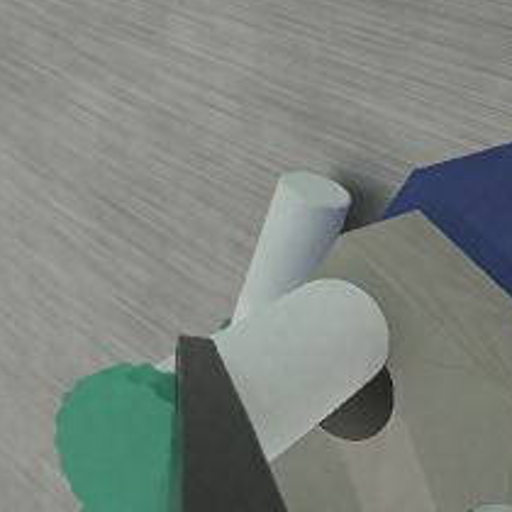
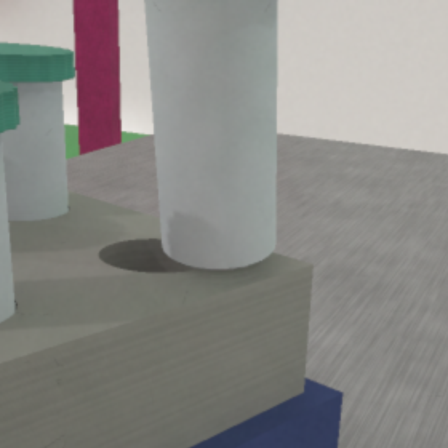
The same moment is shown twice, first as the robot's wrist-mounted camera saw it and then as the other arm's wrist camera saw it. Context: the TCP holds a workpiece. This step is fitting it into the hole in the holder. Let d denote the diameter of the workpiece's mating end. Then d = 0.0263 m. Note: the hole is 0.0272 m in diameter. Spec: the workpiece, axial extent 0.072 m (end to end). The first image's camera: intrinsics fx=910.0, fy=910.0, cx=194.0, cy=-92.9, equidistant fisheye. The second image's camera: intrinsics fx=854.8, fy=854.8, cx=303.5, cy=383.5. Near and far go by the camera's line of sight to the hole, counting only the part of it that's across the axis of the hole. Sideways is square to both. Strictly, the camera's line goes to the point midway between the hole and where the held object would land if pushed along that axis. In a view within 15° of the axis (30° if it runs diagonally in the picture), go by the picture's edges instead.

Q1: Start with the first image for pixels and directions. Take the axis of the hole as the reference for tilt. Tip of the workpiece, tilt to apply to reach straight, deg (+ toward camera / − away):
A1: 7°

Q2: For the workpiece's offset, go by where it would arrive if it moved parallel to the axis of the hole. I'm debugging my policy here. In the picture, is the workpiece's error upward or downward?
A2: Upward

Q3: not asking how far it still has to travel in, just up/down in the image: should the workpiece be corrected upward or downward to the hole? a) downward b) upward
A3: a

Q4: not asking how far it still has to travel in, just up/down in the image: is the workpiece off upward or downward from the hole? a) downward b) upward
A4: b

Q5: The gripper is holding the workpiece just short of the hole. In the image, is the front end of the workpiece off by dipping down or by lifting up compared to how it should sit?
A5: up

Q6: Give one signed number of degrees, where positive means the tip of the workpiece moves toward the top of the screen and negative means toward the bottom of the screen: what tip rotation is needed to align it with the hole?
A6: -7
